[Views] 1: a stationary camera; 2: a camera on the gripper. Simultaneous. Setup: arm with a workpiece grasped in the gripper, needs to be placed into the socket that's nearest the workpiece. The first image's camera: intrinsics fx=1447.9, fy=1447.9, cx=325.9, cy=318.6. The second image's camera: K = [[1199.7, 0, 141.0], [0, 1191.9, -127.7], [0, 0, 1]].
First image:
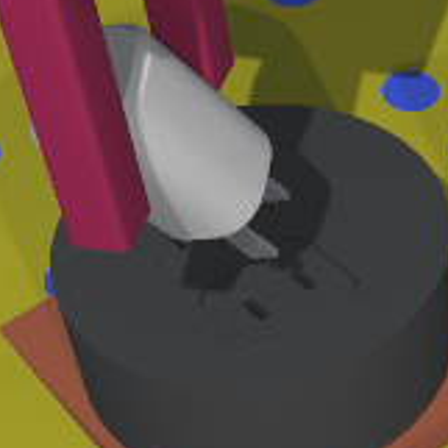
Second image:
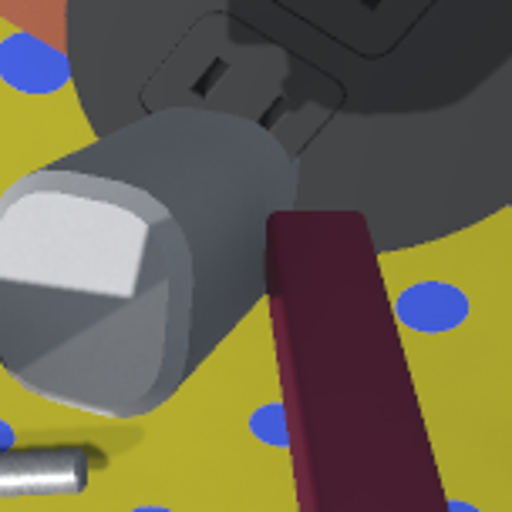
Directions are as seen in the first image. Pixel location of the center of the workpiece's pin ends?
(271, 226)

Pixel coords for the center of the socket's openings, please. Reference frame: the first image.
(279, 291)

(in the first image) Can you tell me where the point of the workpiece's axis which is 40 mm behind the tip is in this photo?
(153, 135)

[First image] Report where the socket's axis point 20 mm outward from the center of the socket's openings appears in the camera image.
(268, 224)

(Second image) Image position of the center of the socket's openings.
(242, 97)

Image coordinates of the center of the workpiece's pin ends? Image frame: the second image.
(253, 167)

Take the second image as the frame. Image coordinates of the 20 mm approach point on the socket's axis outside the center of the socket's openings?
(249, 170)

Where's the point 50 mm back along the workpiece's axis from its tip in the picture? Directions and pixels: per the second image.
(116, 268)

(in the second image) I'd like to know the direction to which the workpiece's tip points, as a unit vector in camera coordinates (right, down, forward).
[0.39, 0.00, 0.92]

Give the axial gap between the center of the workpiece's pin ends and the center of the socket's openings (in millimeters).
19 mm

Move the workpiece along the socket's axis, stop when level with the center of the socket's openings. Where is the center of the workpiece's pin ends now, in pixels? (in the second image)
(246, 99)

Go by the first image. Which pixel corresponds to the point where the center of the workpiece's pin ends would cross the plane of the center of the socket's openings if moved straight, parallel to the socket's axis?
(281, 289)

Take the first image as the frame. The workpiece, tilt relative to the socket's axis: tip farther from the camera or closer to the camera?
farther

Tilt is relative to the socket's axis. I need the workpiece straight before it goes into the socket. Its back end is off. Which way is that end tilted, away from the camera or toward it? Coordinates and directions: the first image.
Toward the camera.

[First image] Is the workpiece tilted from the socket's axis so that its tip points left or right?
right

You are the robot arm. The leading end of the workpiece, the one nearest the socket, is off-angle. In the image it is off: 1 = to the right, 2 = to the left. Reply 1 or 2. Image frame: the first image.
1

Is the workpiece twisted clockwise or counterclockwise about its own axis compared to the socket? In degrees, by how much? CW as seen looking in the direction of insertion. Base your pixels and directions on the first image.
counterclockwise, 34°

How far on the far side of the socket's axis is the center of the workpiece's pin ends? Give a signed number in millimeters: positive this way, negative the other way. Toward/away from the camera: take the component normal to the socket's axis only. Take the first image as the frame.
0

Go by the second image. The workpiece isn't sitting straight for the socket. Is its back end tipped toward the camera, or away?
Toward
